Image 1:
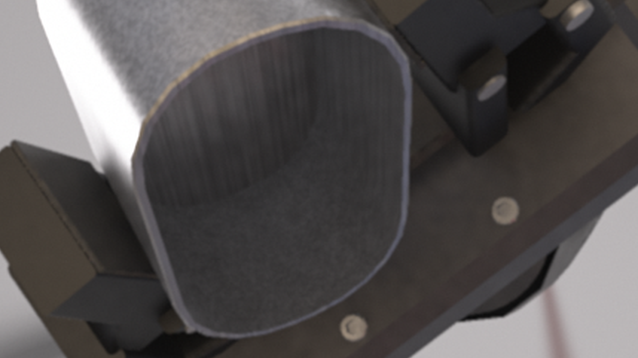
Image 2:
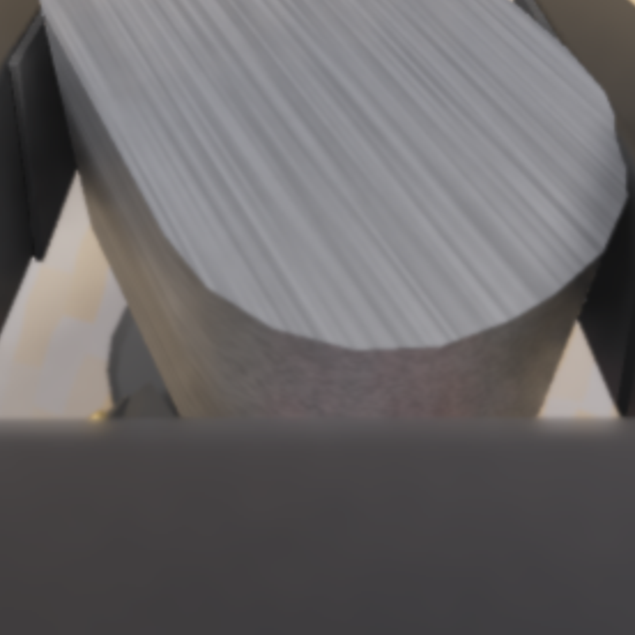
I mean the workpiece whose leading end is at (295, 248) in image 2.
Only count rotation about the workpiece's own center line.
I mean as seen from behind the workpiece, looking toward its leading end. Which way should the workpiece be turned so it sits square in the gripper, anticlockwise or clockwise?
Clockwise
